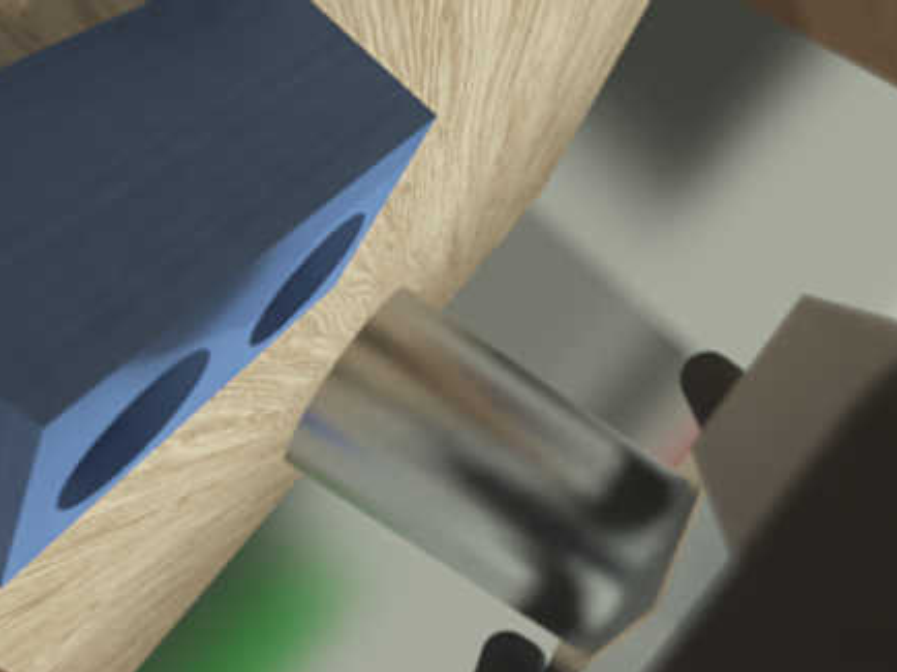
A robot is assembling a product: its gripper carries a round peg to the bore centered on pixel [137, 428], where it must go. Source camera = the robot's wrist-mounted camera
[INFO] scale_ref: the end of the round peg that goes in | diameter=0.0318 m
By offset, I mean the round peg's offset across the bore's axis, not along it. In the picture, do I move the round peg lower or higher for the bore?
Move it lower in the picture.

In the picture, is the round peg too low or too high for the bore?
It's too high in the picture.

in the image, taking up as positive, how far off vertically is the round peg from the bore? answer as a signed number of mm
+26 mm

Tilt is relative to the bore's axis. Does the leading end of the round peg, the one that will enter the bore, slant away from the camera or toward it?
away

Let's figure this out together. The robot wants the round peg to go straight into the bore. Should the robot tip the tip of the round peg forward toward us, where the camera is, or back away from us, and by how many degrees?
Forward toward us, 5 degrees.

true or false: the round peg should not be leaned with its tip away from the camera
true

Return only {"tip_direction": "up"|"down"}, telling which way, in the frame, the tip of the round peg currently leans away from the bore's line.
{"tip_direction": "down"}

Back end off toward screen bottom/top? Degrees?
Toward screen top, 5°

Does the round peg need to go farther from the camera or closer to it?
Farther from the camera, by 11 mm.

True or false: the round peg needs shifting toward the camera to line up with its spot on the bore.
False
